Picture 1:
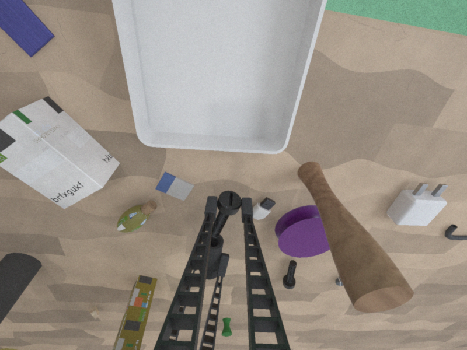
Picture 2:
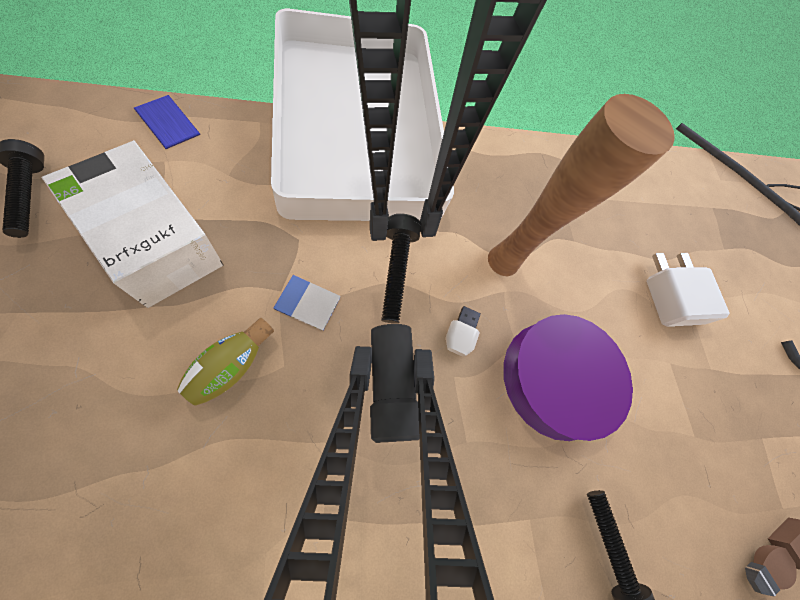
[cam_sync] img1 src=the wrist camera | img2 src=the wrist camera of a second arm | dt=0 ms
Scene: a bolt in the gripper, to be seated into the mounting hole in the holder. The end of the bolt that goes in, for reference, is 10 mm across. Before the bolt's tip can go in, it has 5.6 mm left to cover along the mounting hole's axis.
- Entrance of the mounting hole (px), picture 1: [213, 240]
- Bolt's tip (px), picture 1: [214, 233]
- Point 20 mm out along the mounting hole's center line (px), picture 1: [215, 226]
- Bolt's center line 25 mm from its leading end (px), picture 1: [221, 219]
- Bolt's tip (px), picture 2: [390, 321]
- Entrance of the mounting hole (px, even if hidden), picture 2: [391, 330]
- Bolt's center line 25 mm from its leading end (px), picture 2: [396, 275]
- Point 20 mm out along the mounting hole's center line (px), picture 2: [389, 292]
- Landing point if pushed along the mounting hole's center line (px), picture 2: [390, 332]
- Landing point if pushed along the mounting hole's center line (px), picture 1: [213, 237]
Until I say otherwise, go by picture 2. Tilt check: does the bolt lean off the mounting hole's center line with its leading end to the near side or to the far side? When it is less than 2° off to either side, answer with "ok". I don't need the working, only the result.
Far side
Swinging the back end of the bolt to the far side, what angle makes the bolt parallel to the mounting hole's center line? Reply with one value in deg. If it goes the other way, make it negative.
9
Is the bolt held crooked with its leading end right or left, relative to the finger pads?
Left
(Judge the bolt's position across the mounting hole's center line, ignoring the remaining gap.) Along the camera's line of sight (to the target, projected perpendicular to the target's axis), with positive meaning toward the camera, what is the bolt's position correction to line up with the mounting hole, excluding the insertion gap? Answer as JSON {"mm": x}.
{"mm": 3.9}
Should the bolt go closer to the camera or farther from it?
Closer
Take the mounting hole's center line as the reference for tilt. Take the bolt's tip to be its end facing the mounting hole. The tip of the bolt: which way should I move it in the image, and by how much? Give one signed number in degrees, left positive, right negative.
-11°
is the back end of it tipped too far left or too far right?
right
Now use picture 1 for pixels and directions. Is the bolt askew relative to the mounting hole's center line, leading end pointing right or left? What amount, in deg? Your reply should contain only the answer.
10° left
